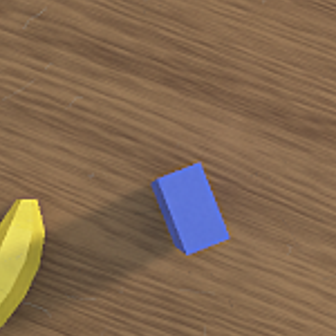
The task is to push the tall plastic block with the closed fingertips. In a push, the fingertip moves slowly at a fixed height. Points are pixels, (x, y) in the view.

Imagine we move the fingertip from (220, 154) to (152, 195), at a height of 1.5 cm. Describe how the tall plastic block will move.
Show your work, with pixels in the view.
In the view, it goes mostly left.
The center of mass is at (186, 208). Projected to the push's height, it's at (181, 208).
The push's line passes above the center of mass.
Pushing left, above the center of mass, turns it counterclockwise.
Answer: It slides, and turns counterclockwise by about 70° (seen from above).
